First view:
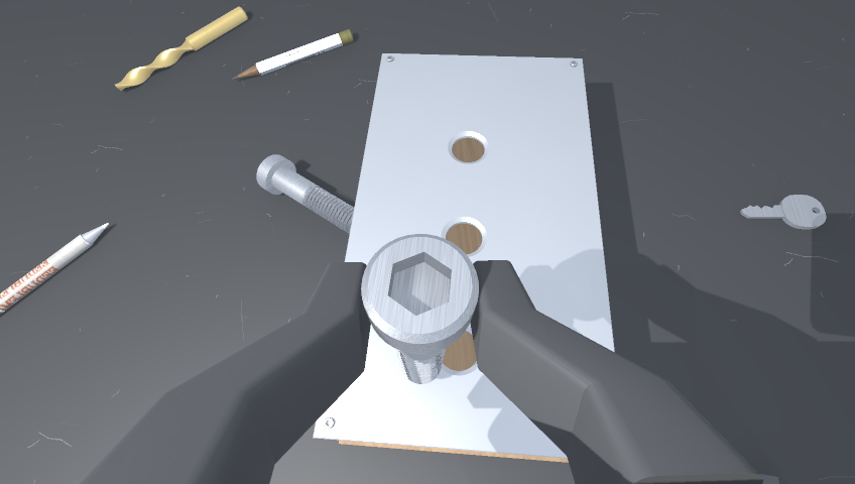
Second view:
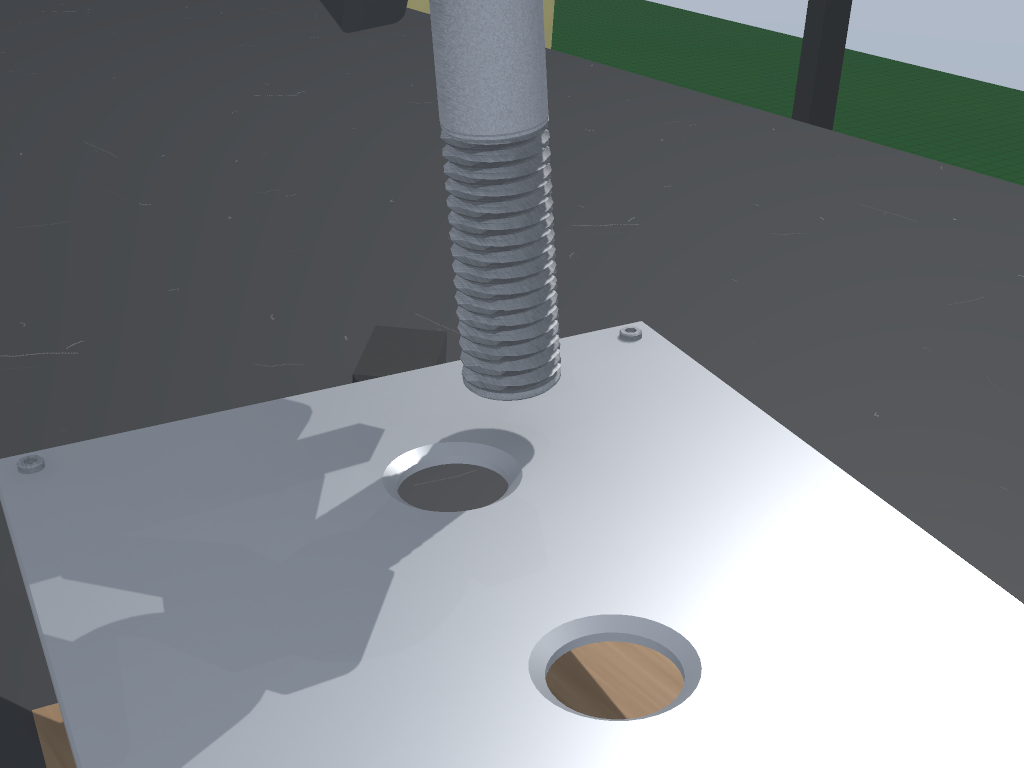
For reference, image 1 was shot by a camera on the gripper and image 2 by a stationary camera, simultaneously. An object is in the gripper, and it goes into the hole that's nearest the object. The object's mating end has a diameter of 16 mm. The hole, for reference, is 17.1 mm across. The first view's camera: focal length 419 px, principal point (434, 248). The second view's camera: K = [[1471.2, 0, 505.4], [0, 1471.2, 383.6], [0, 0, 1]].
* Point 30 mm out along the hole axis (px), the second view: (444, 291)
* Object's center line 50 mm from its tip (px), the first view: (420, 325)
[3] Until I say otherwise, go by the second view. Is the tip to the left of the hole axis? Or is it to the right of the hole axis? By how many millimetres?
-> Right, 9.6 mm
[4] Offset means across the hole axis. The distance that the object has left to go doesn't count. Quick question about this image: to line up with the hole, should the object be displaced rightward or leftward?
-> It should be displaced leftward.
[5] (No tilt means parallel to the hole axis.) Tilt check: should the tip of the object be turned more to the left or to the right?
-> left
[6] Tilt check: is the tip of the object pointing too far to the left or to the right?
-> right
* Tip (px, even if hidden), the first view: (421, 363)
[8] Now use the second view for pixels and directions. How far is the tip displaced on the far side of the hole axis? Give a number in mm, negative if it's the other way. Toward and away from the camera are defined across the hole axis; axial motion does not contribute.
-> 13.2
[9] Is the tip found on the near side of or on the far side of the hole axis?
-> Far side
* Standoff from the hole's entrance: 9.5 mm
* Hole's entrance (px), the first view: (458, 348)
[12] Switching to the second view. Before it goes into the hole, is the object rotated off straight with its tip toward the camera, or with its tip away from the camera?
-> It's rotated with its tip away from the camera.
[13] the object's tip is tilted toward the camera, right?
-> no
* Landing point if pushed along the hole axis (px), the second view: (513, 431)
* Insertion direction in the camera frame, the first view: [0.03, 0.43, 0.90]
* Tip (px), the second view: (512, 377)
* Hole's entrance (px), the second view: (452, 475)
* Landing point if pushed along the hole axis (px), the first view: (422, 367)
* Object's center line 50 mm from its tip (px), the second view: (490, 64)
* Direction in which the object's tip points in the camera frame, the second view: [0.06, 0.87, 0.48]
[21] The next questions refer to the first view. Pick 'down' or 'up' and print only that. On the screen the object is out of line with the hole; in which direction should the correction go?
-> up
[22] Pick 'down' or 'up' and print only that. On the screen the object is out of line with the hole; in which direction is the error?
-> down
